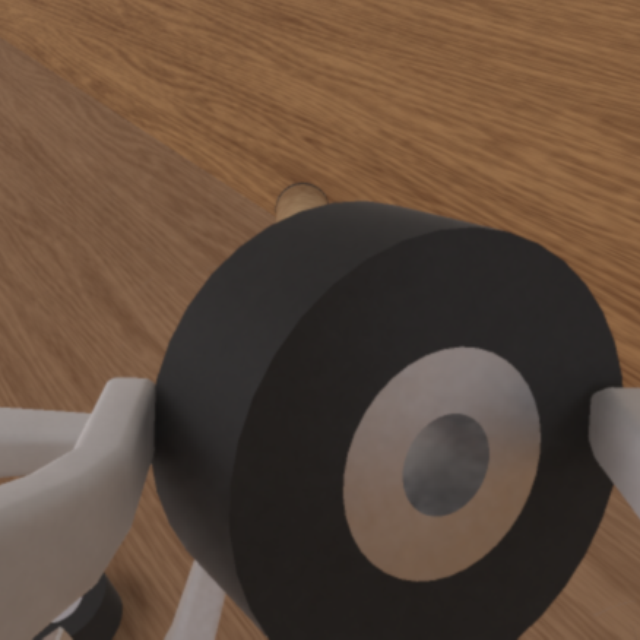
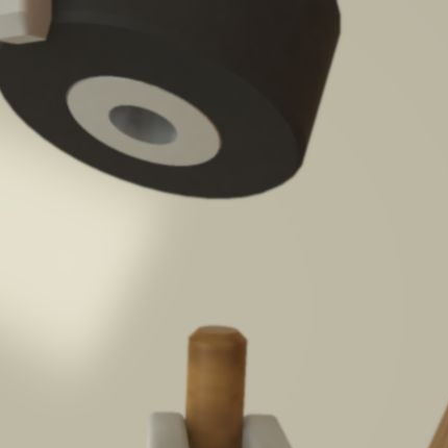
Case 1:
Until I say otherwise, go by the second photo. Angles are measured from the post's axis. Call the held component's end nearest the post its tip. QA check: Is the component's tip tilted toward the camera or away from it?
The tip is tilted 24° toward the camera.
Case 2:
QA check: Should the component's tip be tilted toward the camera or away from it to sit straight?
The tip should be tilted 24° away from the camera.
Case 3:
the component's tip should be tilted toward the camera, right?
no
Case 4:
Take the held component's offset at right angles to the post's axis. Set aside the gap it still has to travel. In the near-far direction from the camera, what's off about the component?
It's too far from the camera.
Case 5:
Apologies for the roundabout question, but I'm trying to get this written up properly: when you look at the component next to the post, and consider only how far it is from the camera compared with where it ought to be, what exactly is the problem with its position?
It's too far from the camera
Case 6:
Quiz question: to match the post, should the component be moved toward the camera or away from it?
Toward it
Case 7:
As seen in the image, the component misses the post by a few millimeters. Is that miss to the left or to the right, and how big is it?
To the left, 10.3 mm
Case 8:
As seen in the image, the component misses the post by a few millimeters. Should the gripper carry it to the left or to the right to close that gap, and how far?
To the right, 10.3 mm
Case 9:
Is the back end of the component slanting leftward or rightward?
It slants rightward.
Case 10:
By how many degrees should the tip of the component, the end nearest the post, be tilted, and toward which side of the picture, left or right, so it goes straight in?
15° to the right
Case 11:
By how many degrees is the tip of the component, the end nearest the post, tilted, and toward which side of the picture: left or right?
15° to the left
